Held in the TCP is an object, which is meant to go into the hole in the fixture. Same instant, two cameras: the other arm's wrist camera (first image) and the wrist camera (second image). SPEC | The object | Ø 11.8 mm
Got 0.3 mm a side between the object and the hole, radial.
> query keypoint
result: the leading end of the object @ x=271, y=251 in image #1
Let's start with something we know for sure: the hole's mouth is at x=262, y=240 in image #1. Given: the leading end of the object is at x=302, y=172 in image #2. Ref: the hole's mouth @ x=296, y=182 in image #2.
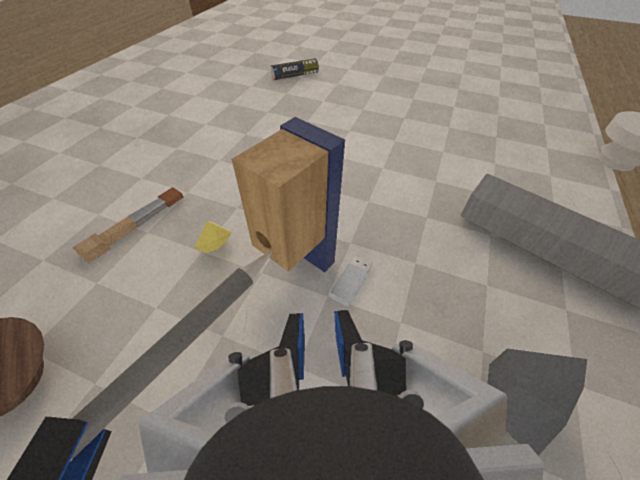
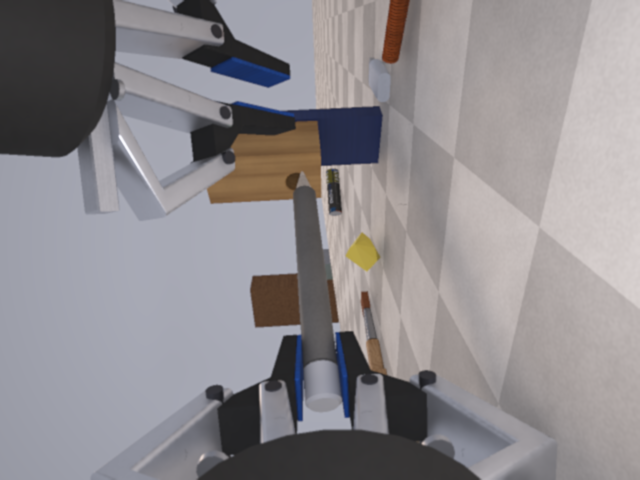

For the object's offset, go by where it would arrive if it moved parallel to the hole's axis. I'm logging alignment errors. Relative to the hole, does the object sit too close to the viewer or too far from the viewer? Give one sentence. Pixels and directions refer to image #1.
It sits too close to the viewer.
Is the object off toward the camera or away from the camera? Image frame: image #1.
toward the camera
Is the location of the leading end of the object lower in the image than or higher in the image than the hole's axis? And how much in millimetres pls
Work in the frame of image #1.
8.0 mm lower
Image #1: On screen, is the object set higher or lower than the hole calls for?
lower
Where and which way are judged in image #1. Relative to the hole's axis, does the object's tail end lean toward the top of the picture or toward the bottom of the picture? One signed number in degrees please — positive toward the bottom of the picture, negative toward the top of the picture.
2
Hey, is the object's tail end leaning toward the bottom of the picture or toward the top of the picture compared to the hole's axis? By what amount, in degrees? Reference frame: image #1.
2 degrees down
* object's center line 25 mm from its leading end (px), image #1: x=240, y=281
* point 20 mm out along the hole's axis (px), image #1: x=236, y=262
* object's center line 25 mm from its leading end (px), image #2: x=304, y=199
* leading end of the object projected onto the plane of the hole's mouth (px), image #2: x=302, y=171
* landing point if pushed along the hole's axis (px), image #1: x=272, y=250
